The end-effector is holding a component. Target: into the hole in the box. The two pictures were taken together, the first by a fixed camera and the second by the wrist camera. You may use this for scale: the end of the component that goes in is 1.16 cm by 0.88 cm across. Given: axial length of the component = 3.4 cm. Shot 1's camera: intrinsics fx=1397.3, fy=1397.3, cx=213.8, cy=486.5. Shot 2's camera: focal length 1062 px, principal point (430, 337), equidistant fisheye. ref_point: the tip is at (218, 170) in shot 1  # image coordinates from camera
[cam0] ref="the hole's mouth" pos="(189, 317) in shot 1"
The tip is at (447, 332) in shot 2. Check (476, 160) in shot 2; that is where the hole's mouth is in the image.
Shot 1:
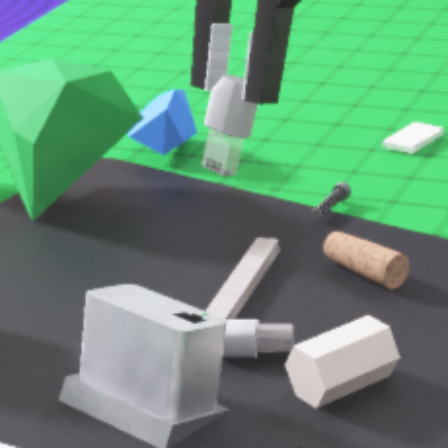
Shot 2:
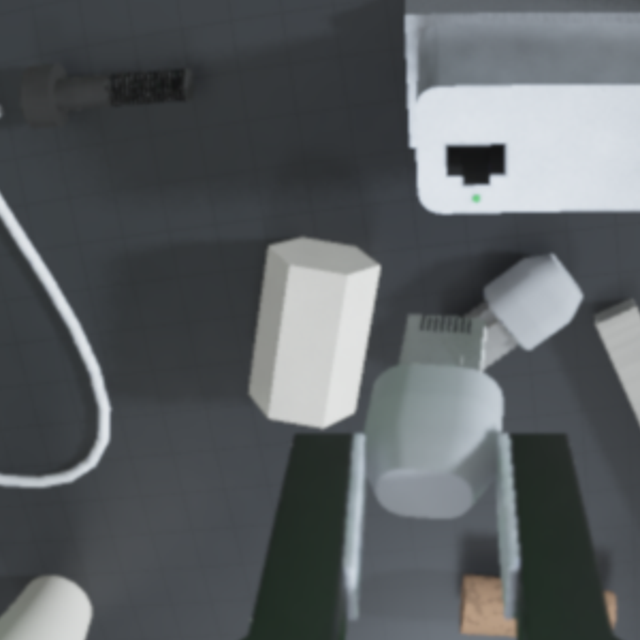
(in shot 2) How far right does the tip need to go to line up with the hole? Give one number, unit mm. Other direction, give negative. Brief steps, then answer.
Tip at (447, 332), hole at (476, 160)
Gap along the axis ≈ 58.6 mm
Pushed straight in, it lands at (443, 159)
Its miss has a component of 32.7 px left
Scale that way ≈ 5.03 px/mm
Offset = 32.7 / 5.03 = 6.5 mm
Answer: 6.5
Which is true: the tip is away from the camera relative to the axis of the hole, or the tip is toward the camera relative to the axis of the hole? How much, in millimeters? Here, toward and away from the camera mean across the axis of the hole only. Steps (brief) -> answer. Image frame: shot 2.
Shot 2: tip at (447, 332), hole at (476, 160)
Shot 1: tip at (218, 170), hole at (189, 317)
Let g be the gap along the axis, d the offset away from shot 2's camera, and s the offset to the right in shot 2
s ≈ -6.5 mm
In shot 2 it looks 25.7 mm out along the axis: 0.45 g + 0.89 d + 0.03 s = 25.7
In shot 1 it looks 54.7 mm out along the axis: 0.96 g + 0.22 d + 0.19 s = 54.7
Solving: g = 58.4 mm, d = -0.4 mm
Answer: Toward, 0.4 mm
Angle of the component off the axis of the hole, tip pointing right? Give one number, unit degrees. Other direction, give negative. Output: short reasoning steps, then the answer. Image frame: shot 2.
Tip at (447, 332)
30 mm back along its center line: (426, 474)
If it were straight, that would be at (449, 468)
The difference has a component of 23.5 px left
At about 7.65 px/mm, that's 23.5 / 7.65 = 3.1 mm
Its tail end leans asin(3.1 / 30) = 6° that way, so its tip points right
Answer: 6
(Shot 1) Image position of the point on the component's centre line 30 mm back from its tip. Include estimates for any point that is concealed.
(236, 89)
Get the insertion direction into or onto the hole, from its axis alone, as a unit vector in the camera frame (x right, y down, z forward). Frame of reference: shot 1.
[-0.11, 0.91, 0.40]
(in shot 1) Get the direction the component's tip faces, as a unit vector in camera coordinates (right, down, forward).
[-0.22, 0.88, 0.43]
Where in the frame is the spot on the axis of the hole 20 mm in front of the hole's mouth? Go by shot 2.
(480, 209)
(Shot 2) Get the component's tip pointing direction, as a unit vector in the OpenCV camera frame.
[0.10, -0.62, 0.78]
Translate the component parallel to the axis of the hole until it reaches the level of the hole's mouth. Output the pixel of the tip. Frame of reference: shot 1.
(200, 322)
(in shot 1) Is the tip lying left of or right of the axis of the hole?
Right
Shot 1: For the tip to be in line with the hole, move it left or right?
Left
